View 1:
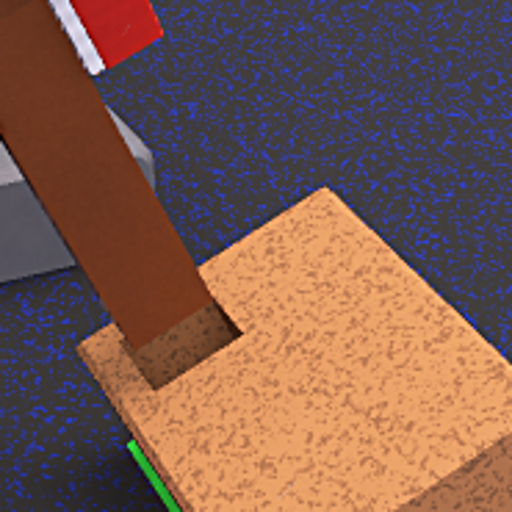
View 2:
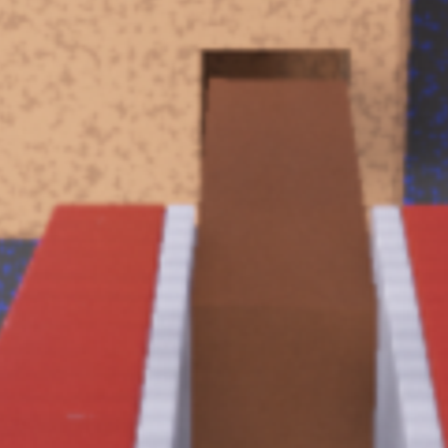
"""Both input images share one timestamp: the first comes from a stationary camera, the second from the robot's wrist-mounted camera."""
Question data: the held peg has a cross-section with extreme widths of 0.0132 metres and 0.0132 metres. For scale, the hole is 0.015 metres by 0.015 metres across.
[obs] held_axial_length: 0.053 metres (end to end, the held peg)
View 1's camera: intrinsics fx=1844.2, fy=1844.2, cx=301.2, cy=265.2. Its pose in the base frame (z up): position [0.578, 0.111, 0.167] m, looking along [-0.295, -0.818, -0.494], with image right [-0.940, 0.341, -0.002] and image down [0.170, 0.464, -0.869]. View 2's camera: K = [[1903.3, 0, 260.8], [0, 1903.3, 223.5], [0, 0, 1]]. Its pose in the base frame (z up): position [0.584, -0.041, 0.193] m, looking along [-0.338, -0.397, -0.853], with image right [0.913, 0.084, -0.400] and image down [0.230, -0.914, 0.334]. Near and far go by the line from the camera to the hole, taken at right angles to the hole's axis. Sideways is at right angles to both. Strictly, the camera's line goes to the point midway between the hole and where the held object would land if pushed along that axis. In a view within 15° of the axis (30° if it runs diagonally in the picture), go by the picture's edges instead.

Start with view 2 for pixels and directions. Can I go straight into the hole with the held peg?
Yes. It's lined up and straight, so slide it straight in.
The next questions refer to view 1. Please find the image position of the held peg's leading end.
(157, 303)
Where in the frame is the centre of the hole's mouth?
(180, 337)
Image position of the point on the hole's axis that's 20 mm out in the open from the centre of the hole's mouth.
(121, 237)
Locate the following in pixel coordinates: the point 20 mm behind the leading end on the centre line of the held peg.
(96, 199)
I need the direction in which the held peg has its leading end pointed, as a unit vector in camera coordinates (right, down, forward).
[0.37, 0.71, 0.60]
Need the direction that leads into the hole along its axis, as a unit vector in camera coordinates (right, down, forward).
[0.36, 0.71, 0.60]
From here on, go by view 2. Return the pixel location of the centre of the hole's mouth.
(274, 121)
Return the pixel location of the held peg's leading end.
(277, 144)
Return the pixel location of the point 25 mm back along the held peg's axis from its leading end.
(279, 242)
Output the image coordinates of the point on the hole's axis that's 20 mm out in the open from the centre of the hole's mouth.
(275, 191)
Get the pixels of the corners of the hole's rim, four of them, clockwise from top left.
(198, 48), (350, 49), (347, 191), (199, 190)
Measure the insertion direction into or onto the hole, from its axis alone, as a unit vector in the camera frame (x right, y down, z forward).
[0.00, -0.37, 0.93]
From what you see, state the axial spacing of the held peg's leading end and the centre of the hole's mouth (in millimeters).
7.2
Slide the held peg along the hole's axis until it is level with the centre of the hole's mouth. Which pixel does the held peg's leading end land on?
(276, 121)
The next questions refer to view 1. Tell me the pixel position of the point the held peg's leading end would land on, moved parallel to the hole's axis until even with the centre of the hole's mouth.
(178, 338)
